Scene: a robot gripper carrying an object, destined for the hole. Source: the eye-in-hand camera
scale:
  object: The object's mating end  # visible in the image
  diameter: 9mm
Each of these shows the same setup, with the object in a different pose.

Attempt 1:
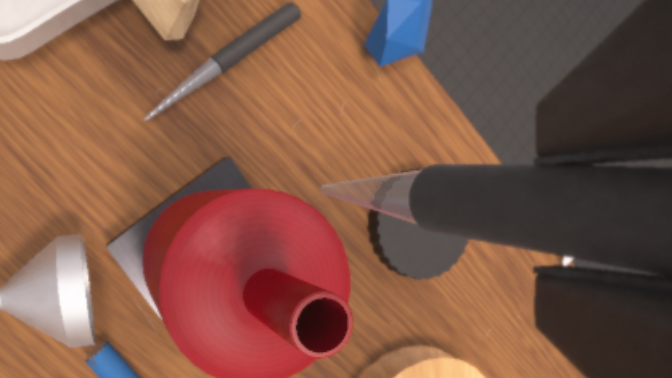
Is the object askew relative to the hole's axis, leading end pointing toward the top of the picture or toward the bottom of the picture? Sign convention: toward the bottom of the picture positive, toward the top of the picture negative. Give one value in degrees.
-2
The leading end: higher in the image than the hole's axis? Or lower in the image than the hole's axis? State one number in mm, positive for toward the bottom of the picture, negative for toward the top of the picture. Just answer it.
-29
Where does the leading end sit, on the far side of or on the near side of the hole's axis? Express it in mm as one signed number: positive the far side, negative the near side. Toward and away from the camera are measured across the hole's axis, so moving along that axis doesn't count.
-10
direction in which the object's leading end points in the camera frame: [-0.45, -0.11, 0.89]

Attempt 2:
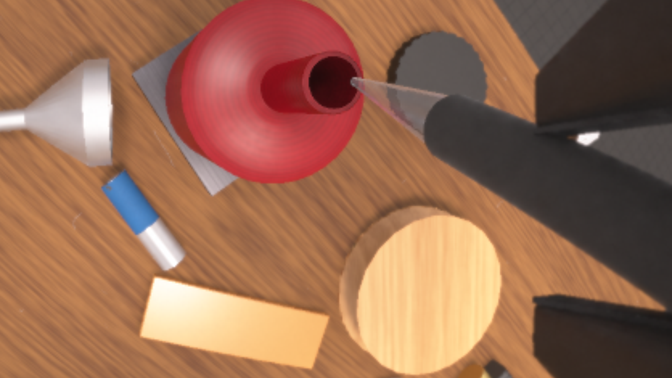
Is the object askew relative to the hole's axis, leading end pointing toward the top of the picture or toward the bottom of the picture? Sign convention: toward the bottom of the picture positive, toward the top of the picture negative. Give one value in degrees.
-11
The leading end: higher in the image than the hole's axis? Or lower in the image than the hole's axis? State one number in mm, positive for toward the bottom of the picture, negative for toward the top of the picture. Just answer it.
0
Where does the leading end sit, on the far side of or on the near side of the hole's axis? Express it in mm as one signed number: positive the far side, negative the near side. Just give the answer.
-1
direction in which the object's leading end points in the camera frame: [-0.35, -0.40, 0.84]

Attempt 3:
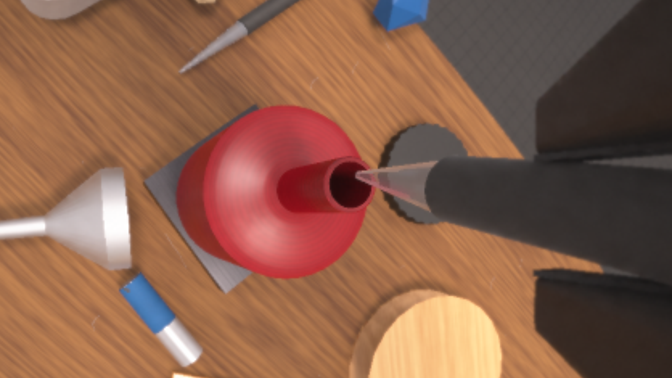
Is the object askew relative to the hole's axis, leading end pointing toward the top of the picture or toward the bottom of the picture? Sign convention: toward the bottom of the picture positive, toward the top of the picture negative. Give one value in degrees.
-6
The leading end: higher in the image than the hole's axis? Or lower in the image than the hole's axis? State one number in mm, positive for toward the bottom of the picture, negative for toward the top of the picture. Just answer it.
-2
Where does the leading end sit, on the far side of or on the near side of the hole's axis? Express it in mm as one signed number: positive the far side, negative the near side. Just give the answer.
-10
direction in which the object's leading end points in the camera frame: [-0.33, -0.15, 0.93]

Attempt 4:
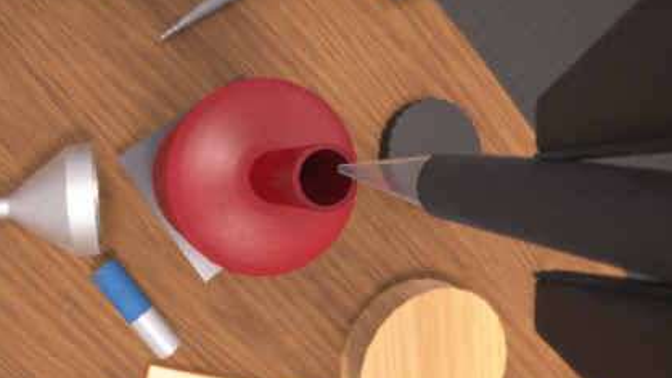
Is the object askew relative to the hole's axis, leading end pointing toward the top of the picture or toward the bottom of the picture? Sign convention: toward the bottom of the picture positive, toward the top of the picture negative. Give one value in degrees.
-4
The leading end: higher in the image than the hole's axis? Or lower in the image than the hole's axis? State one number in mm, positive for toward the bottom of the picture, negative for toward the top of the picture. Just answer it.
-2
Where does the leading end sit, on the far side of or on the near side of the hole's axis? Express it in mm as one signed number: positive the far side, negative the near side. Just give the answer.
+2
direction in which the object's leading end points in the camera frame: [-0.39, -0.16, 0.90]

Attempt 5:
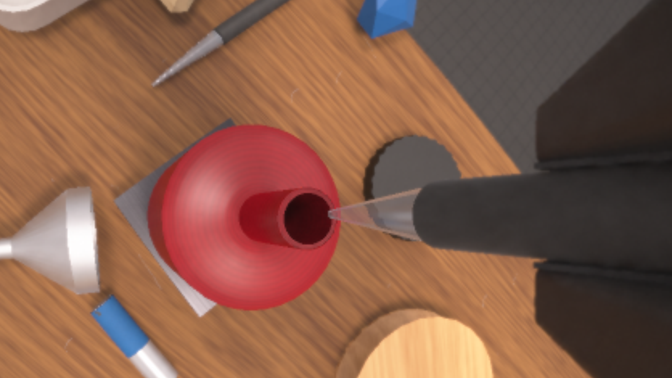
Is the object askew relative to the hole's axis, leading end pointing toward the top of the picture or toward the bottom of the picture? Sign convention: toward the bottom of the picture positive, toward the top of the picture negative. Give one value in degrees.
0
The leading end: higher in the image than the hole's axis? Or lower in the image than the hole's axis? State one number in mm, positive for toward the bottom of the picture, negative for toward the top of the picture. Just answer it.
-1
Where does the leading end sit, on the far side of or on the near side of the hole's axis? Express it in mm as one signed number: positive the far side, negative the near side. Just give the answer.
-1
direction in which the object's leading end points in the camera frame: [-0.42, -0.04, 0.90]

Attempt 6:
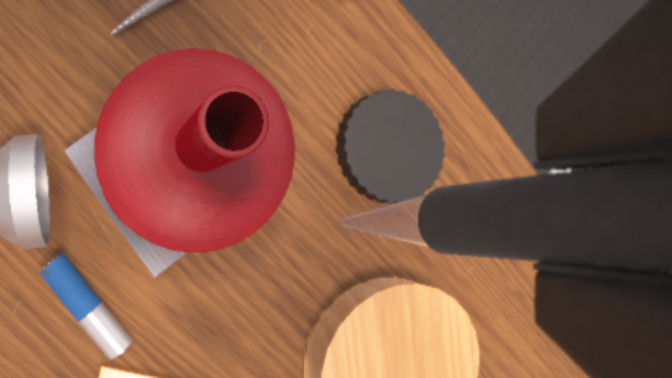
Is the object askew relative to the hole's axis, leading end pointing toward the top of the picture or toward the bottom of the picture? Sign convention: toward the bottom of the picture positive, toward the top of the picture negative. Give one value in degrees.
+2
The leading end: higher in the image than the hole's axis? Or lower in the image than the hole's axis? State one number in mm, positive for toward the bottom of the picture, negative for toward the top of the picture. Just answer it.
+26
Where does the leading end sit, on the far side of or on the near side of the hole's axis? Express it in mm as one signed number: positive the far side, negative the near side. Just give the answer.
+18
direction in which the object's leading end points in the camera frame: [-0.38, -0.01, 0.92]

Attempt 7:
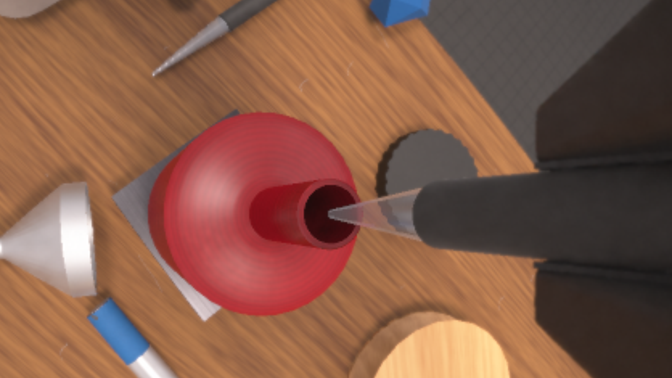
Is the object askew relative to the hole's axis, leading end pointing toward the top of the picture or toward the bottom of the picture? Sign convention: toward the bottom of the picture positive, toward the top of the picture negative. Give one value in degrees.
0
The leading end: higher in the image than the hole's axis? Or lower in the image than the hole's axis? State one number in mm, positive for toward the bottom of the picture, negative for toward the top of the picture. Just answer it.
0
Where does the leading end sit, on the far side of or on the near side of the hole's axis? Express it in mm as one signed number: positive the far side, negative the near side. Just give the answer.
0
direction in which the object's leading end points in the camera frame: [-0.42, -0.04, 0.90]

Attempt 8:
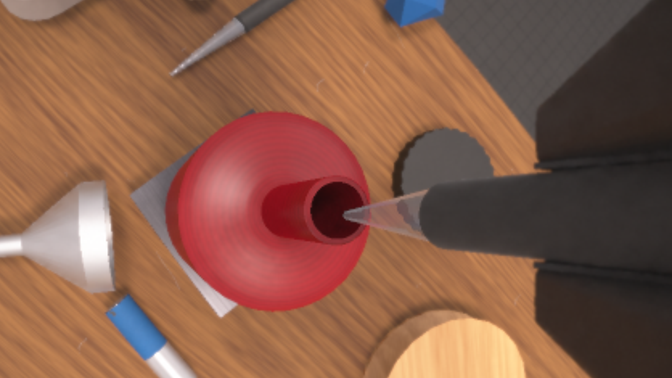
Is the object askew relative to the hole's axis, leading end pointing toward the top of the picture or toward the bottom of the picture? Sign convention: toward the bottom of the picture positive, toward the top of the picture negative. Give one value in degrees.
0
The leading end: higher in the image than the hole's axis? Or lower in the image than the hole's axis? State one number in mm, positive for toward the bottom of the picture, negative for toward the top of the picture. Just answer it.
+1
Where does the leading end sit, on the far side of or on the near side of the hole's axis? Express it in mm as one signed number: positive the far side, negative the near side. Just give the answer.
+1
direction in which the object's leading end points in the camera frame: [-0.37, -0.03, 0.93]
